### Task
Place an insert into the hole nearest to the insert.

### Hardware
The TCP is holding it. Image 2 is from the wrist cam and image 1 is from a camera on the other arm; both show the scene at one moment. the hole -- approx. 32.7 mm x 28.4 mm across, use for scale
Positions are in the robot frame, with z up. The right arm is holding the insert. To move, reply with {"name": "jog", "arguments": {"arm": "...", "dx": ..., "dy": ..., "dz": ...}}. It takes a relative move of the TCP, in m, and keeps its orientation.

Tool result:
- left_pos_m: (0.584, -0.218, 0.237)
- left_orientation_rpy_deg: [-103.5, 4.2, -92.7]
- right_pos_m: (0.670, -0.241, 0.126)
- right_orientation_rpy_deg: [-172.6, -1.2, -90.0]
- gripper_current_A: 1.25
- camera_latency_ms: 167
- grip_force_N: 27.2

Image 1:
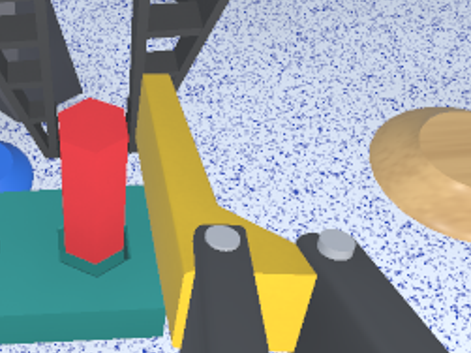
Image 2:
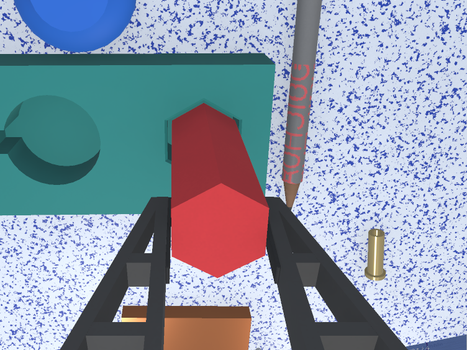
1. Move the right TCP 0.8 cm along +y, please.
{"name": "jog", "arguments": {"arm": "right", "dx": 0.000, "dy": 0.008, "dz": 0.000}}

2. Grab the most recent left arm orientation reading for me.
[-103.5, 4.2, -92.7]
